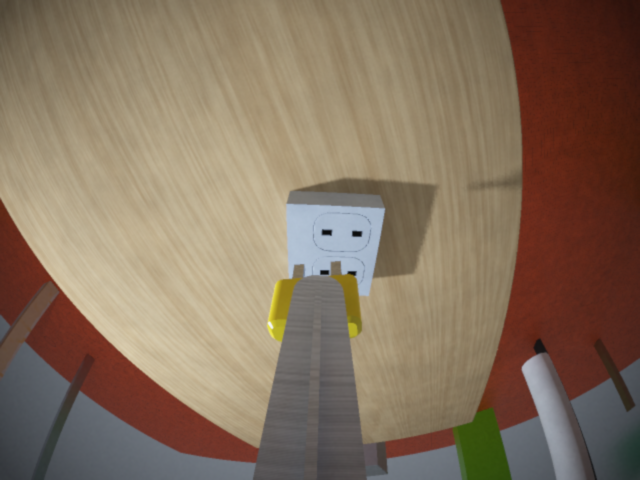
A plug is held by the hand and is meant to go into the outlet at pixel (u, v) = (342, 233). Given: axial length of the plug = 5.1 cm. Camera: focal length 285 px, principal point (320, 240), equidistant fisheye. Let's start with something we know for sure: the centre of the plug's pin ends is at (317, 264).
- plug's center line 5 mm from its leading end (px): (317, 270)
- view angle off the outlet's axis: 33°
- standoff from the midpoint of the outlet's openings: 0.0399 m
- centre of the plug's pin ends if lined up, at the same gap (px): (344, 268)
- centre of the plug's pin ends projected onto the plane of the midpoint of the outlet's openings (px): (319, 229)
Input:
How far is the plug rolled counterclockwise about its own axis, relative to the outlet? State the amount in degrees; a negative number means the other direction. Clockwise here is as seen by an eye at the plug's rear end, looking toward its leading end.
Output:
9
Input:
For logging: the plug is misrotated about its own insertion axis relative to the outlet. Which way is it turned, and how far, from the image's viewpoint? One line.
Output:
counterclockwise 9 degrees
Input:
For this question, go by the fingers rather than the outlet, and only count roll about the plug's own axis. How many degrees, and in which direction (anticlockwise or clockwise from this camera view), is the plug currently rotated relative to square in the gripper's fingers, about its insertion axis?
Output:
9°, anticlockwise
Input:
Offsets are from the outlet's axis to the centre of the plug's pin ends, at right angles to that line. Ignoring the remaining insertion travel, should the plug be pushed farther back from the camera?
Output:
Yes.
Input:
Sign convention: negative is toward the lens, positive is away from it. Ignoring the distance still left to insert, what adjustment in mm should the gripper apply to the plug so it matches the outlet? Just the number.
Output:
3.3
